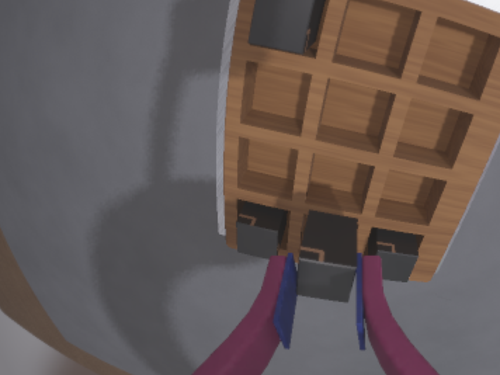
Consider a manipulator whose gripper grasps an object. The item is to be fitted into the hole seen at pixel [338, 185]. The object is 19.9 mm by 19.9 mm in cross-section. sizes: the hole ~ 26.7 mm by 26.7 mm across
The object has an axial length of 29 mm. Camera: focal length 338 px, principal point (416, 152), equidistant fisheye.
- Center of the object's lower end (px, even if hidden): (330, 231)
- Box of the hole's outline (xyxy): [304, 153, 375, 214]
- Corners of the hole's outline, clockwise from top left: (312, 153), (375, 166), (361, 214), (304, 203)
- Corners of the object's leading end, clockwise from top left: (310, 209), (356, 218), (348, 251), (305, 244)
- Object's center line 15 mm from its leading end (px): (327, 256)
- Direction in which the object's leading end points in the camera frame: [-0.13, -0.44, 0.89]
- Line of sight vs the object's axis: 40 degrees
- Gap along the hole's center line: 16.7 mm
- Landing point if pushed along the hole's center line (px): (333, 207)
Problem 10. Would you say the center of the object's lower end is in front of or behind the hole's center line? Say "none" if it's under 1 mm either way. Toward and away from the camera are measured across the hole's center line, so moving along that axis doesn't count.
Behind
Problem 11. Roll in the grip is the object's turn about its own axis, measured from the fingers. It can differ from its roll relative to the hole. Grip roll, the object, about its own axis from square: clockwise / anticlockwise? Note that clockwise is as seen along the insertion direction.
Clockwise
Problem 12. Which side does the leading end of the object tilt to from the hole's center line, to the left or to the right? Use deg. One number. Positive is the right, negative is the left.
0
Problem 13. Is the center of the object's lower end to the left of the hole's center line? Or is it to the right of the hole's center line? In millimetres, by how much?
Left, 0.8 mm
